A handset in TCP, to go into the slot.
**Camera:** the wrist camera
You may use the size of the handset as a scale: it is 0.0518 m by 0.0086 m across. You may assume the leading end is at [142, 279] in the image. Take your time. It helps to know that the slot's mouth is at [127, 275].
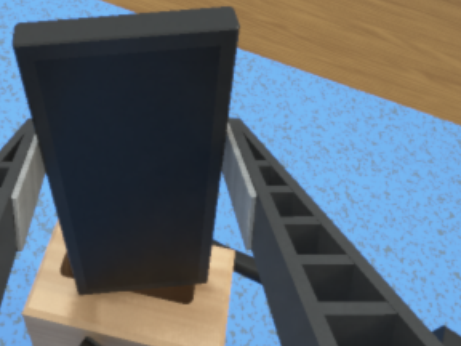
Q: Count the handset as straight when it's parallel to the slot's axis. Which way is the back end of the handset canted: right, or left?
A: It's canted left.

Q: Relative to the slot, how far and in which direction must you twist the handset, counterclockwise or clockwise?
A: Twist it 17.7° clockwise.

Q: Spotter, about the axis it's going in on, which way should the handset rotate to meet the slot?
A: Clockwise

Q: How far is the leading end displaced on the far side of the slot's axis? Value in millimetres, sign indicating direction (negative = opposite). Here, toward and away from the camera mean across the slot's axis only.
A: -3.5

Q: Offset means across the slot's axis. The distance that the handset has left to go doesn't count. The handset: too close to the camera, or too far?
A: Too close

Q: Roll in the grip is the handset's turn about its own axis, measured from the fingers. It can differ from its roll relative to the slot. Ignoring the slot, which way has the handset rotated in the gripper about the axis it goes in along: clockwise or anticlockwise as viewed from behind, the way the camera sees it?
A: anticlockwise

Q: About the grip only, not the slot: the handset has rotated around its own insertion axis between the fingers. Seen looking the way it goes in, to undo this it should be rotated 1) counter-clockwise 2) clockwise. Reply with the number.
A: 2

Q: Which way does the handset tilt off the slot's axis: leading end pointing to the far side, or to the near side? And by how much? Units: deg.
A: far side, 0.3°

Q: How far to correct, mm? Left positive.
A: 6.1 mm

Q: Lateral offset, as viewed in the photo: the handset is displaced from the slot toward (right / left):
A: Right

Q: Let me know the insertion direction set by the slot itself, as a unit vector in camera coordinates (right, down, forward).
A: [-0.01, 0.71, 0.70]

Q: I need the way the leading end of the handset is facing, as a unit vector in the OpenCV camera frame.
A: [0.04, 0.71, 0.70]

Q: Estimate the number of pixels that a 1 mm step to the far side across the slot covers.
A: 2.3

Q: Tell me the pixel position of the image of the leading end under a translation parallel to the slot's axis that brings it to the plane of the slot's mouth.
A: [142, 284]
